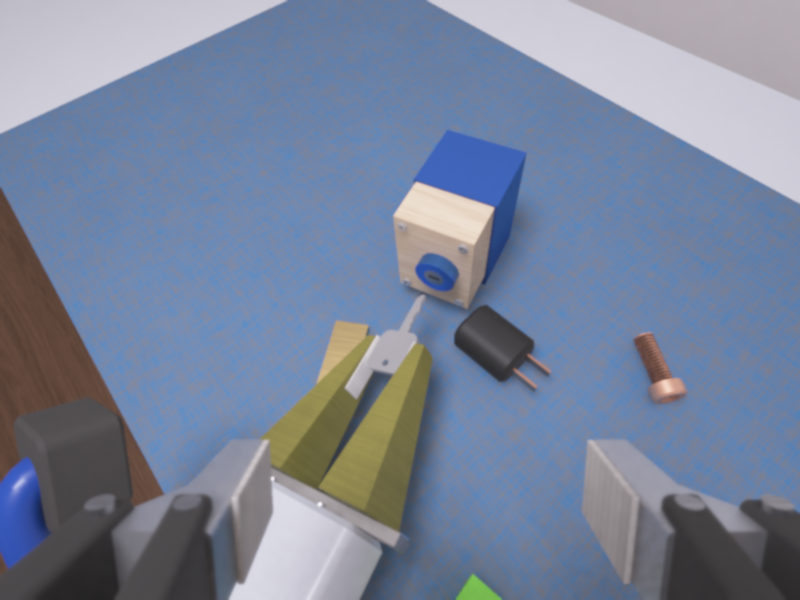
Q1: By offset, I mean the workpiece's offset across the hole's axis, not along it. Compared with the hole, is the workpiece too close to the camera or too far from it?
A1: Too far
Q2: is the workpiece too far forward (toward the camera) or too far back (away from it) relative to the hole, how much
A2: too far back, 3 mm
